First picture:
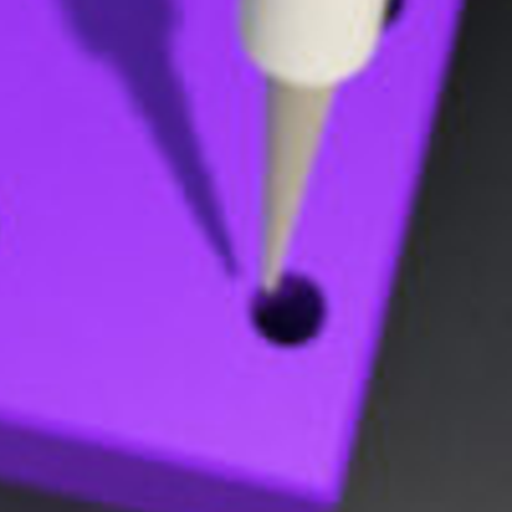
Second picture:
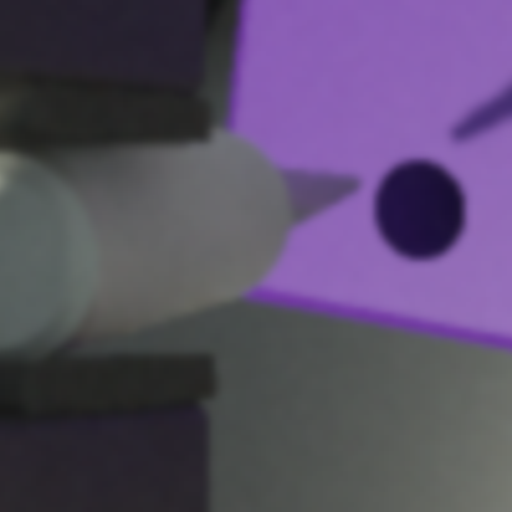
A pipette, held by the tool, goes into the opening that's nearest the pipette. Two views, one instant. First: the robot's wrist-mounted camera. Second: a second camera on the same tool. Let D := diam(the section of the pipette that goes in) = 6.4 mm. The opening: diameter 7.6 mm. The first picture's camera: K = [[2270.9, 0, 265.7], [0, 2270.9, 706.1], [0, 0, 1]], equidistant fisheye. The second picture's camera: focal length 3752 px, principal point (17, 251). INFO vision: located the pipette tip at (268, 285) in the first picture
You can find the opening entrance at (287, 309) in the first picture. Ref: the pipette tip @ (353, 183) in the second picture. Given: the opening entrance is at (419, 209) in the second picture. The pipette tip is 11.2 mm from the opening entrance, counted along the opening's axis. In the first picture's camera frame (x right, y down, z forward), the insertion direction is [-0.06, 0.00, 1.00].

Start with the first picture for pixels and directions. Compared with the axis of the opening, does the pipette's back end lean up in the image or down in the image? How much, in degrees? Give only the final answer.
15 degrees up
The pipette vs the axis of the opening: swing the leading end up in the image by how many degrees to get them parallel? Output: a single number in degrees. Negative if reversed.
15
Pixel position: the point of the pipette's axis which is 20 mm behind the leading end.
(283, 183)
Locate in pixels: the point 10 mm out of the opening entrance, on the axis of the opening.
(295, 291)
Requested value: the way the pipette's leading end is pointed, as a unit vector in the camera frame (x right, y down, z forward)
[-0.06, 0.25, 0.97]
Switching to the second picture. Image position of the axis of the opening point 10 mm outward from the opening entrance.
(359, 219)
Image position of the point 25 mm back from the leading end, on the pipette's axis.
(277, 200)
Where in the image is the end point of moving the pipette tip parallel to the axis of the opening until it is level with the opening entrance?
(420, 174)
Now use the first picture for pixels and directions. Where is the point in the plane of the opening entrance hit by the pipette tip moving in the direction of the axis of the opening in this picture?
(261, 305)
